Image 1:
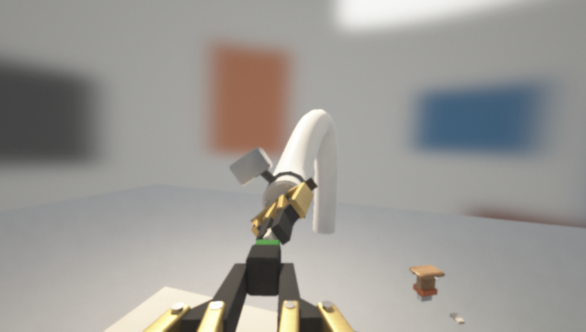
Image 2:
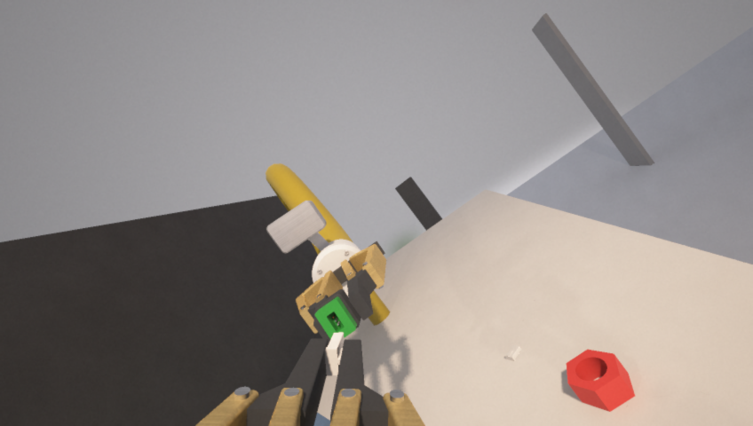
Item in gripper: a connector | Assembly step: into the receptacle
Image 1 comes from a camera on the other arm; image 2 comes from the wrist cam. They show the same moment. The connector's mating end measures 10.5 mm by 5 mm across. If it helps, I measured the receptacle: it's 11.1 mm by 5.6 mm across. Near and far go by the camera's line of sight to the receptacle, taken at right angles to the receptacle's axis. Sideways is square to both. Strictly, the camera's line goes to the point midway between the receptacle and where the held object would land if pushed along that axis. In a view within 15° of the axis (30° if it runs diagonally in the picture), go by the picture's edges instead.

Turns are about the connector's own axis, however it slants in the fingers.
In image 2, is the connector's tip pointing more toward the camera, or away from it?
Away
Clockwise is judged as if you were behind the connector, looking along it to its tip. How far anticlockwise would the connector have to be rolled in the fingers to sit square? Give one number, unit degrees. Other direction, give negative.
-6
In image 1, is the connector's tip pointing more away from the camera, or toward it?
Toward
